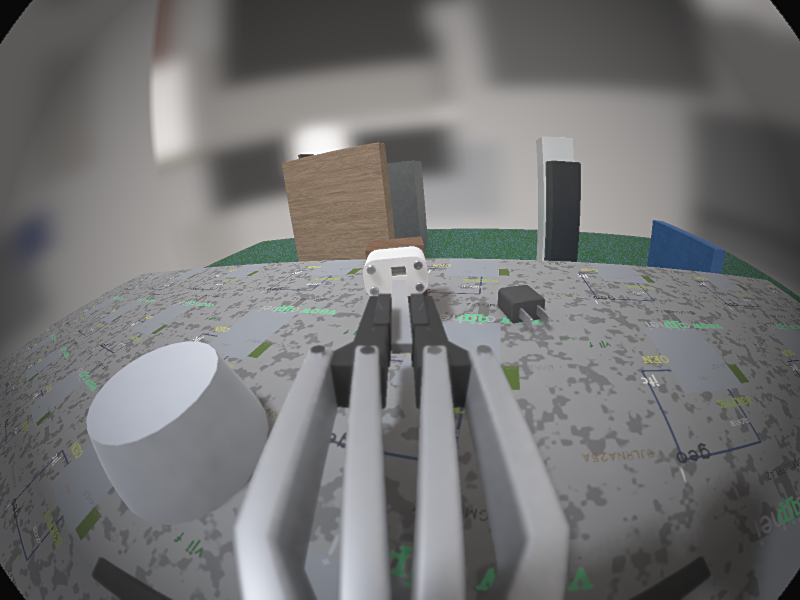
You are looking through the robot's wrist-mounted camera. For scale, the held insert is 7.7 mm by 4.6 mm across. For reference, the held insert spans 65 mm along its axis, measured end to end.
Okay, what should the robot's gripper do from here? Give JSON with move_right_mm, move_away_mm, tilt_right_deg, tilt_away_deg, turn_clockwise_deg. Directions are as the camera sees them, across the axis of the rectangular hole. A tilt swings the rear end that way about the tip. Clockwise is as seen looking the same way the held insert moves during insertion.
{"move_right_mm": -0.3, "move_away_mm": -4.3, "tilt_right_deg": -1, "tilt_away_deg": 0, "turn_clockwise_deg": -6}
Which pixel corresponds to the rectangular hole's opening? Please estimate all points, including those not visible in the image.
x=398, y=271
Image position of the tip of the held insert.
x=399, y=283
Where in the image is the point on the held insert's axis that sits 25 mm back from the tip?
x=399, y=302
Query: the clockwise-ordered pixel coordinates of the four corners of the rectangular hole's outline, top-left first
x=391, y=267, x=405, y=266, x=406, y=274, x=392, y=276
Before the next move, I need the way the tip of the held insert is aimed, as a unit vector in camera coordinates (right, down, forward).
[-0.02, -0.43, 0.90]
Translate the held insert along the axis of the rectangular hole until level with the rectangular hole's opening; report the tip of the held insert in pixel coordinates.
x=399, y=278
